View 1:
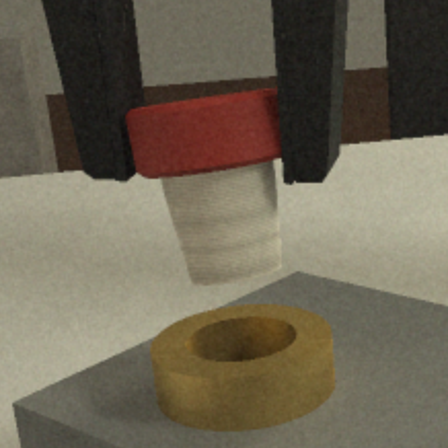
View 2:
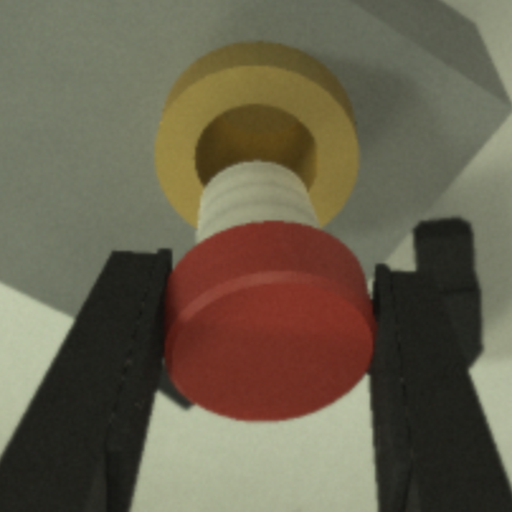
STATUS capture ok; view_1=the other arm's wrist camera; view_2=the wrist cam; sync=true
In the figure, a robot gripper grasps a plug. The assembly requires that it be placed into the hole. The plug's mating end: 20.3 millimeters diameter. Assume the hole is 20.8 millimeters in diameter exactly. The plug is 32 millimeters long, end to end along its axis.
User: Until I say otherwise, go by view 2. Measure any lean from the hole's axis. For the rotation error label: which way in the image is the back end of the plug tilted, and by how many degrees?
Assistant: Right, 7°
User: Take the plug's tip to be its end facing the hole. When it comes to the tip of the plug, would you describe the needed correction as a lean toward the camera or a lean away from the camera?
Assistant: Away
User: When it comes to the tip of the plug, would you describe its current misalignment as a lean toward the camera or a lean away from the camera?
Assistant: Toward
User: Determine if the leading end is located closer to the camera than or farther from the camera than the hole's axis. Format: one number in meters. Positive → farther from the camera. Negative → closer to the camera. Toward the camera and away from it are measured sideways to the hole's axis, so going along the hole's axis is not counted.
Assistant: 0.001
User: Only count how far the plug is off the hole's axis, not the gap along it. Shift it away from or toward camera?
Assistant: Toward
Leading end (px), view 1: (236, 273)
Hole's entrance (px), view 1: (241, 338)
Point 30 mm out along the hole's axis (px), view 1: (225, 185)
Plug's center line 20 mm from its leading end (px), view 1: (217, 166)
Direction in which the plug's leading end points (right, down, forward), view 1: [0.14, 0.96, 0.23]
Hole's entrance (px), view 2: (256, 161)
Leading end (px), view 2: (254, 205)
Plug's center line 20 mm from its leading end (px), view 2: (265, 293)
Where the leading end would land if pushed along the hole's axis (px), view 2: (257, 167)
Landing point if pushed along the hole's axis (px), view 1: (243, 335)
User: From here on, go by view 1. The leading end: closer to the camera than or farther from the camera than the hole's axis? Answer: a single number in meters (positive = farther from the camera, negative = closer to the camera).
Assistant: 0.001
